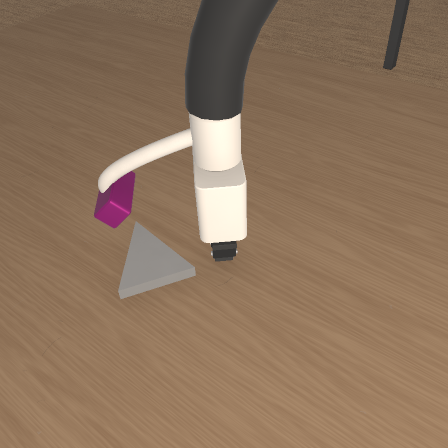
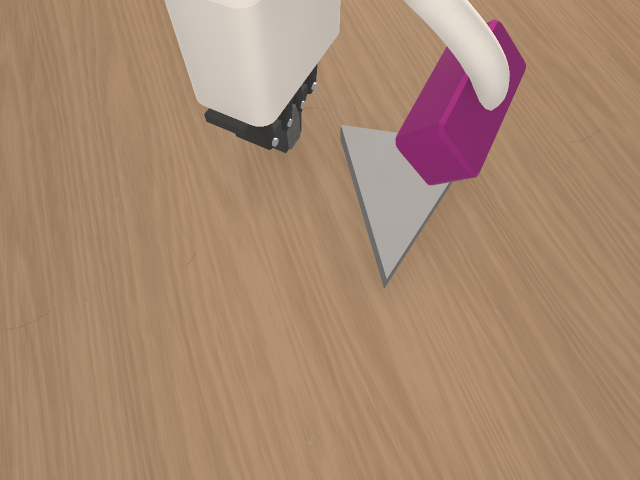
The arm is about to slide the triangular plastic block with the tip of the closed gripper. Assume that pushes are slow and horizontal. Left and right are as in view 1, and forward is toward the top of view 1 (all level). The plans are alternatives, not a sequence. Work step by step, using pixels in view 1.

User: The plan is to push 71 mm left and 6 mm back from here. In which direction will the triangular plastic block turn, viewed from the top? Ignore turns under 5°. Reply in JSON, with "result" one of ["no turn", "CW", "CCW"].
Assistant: Center of mass: (150, 261)
Path: (223, 254) to (155, 260)
Looking along the push, its line passes 1 mm right of the center of mass.
The fingertip meets that side 39° from head-on, so it slides along it, and the force ends up left of the center of mass.
That turns it clockwise.
Answer: {"result": "CW"}

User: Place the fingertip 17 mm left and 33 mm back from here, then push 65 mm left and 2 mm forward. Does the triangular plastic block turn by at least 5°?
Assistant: Center of mass: (150, 261)
Path: (206, 278) to (140, 279)
Looking along the push, its line passes 24 mm left of the center of mass.
Pushing on the left turns it clockwise.
Answer: Yes
